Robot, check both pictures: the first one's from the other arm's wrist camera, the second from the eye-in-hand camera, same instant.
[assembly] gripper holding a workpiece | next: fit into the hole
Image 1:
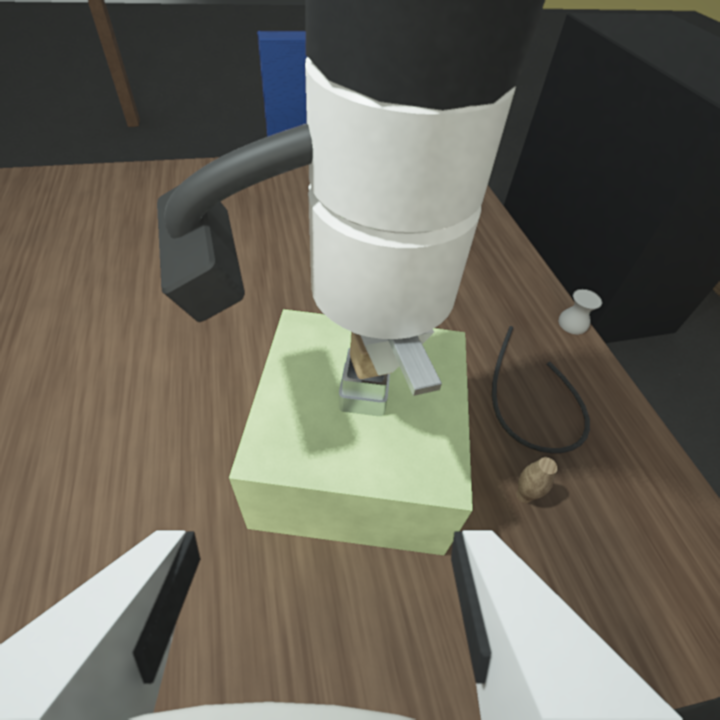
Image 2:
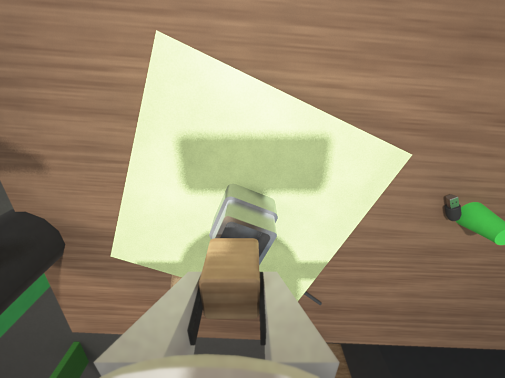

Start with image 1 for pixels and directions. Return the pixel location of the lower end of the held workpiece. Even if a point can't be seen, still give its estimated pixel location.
(370, 363)
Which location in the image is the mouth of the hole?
(366, 365)
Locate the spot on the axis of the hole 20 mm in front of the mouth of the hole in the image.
(369, 345)
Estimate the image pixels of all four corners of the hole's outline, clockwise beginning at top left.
(351, 350), (386, 354), (383, 382), (346, 377)
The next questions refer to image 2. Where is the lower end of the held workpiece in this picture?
(234, 255)
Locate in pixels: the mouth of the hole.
(241, 245)
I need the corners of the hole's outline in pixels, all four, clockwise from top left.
(228, 220), (272, 235), (253, 267), (212, 254)
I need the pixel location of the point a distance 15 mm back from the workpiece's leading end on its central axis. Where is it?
(232, 280)
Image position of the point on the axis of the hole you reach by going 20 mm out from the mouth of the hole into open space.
(239, 276)
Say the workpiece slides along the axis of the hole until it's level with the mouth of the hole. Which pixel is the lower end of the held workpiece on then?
(235, 247)
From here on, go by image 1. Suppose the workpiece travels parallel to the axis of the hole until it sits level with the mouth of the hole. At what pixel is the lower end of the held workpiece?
(370, 369)
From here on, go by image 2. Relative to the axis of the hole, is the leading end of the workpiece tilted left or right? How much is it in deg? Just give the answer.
0°
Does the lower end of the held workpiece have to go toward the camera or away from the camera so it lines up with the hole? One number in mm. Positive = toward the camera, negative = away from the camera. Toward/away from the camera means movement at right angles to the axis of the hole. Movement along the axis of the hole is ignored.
1.6
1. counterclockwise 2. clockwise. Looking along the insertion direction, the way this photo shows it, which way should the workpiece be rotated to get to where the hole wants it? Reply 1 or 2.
2
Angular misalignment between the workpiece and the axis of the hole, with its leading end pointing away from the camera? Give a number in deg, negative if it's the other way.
0
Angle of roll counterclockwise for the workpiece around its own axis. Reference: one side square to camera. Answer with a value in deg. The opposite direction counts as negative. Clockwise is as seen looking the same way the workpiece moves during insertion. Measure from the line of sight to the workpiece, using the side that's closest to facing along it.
6
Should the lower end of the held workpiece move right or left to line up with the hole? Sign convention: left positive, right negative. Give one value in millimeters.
-2.9
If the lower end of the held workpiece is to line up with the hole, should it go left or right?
right
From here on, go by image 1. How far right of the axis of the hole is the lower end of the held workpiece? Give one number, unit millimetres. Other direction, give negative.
2.4
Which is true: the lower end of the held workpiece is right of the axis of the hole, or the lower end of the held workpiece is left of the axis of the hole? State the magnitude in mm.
right, 2.4 mm
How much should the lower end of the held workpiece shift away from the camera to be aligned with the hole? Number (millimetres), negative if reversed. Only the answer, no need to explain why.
2.3
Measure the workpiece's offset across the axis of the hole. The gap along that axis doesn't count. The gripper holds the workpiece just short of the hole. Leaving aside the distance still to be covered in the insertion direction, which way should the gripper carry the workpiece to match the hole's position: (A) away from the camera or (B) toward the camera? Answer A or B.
A
